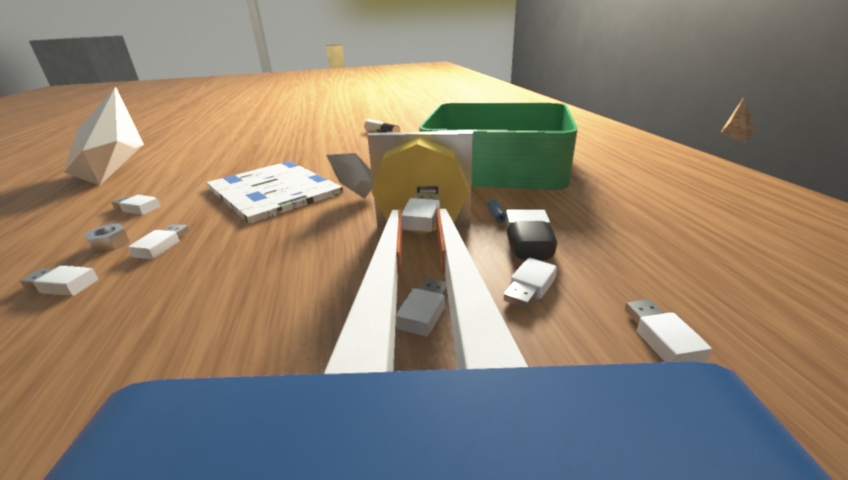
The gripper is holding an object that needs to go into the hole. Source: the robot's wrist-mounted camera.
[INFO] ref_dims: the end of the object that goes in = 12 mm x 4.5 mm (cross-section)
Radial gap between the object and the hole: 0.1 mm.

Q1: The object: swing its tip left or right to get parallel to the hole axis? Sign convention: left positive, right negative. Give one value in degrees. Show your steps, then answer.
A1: Tip at x=428, y=196
30 mm back along its center line: x=417, y=220
If it were straight, that would be at x=424, y=220
The difference has a component of 7.1 px left
At about 2.01 px/mm, that's 7.1 / 2.01 = 3.5 mm
Its tail end leans asin(3.5 / 30) = 7° that way, so its tip points right
=> +7
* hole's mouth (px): x=427, y=190
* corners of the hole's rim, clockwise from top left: x=417, y=186, x=437, y=186, x=438, y=194, x=417, y=194
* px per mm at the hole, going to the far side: 1.6
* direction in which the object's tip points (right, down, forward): [0.19, -0.49, 0.85]
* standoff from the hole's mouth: 12.3 mm
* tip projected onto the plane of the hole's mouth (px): x=429, y=188
